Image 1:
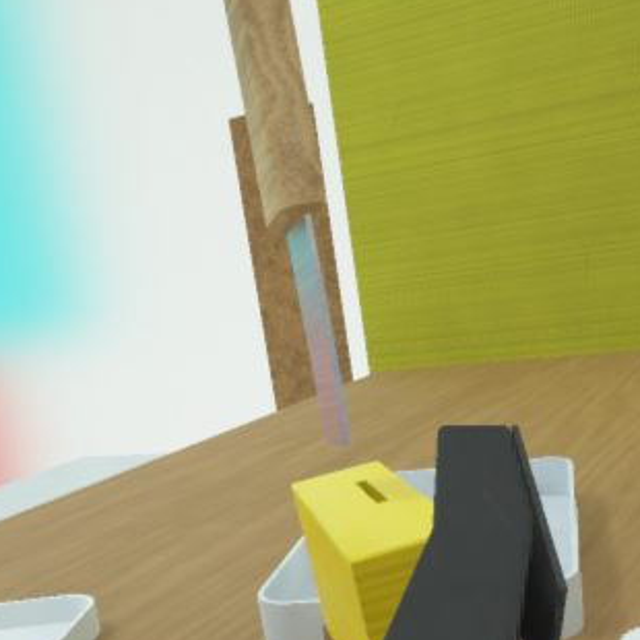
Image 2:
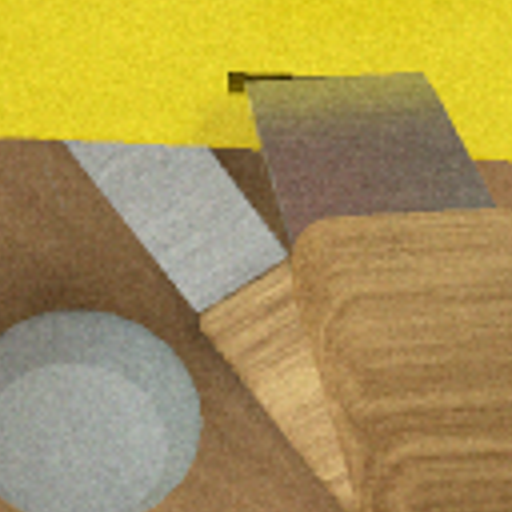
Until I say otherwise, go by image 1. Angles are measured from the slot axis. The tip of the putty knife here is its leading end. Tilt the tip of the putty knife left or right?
Right
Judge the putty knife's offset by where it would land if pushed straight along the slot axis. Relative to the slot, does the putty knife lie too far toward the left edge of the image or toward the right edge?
It lies too far toward the left edge.
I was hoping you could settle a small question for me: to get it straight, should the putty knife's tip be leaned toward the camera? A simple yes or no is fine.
No
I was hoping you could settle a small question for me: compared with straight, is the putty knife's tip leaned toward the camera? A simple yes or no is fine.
Yes
